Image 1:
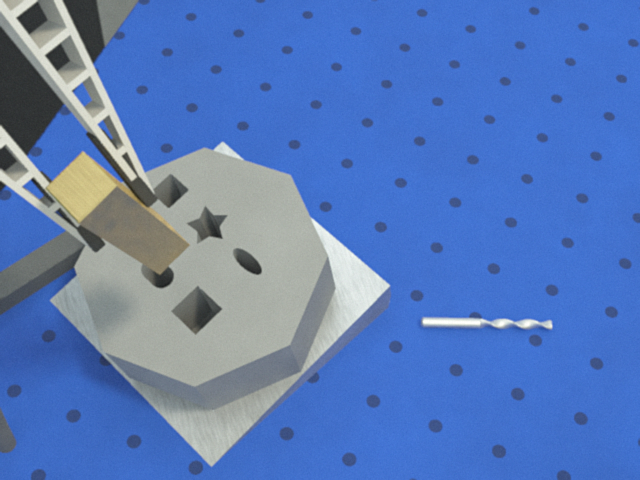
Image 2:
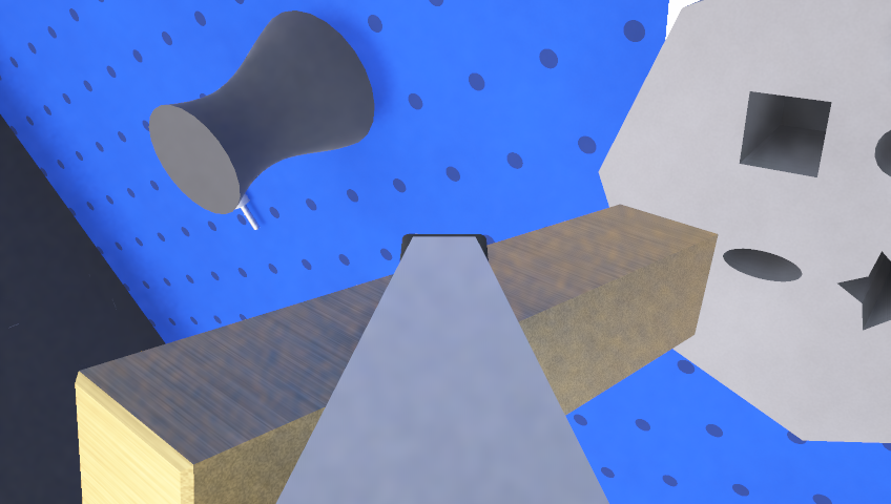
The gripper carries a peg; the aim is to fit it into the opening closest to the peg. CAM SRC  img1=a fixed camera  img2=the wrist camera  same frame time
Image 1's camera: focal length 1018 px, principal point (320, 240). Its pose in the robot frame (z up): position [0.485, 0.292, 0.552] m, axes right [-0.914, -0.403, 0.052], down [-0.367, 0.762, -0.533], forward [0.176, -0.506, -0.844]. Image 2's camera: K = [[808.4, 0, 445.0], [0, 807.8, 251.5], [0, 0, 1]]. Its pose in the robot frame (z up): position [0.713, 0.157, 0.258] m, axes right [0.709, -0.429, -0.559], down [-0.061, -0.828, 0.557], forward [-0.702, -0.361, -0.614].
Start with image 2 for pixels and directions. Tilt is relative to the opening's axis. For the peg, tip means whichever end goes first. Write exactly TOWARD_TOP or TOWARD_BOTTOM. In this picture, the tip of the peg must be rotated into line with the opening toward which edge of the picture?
TOWARD_TOP
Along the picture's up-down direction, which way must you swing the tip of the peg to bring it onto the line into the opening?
Upward
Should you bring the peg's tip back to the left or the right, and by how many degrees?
The left, 6.4°
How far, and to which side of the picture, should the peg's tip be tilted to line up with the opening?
6.4° to the left
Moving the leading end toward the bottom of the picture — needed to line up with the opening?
no
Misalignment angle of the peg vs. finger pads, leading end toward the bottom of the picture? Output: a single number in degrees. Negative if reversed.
+9.1
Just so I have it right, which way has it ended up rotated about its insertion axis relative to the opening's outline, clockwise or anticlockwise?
Clockwise
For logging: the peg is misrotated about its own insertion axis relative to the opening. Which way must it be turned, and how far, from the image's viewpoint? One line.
counterclockwise 2.1 degrees
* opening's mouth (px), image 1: (196, 310)
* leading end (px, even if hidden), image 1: (161, 246)
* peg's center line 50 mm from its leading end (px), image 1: (127, 221)
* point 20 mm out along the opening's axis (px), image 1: (188, 297)
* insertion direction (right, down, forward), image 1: [0.10, 0.40, 0.91]
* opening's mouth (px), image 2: (783, 134)
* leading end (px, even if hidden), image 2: (658, 267)
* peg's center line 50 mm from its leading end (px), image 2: (494, 341)
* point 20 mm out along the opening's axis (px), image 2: (760, 156)
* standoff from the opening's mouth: 84.7 mm
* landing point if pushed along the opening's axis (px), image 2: (783, 142)
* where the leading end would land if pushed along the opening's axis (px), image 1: (199, 307)
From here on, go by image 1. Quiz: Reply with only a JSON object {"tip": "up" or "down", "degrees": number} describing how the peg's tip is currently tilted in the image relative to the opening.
{"tip": "up", "degrees": 11.0}
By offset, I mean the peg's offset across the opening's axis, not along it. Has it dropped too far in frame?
No
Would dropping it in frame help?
Yes
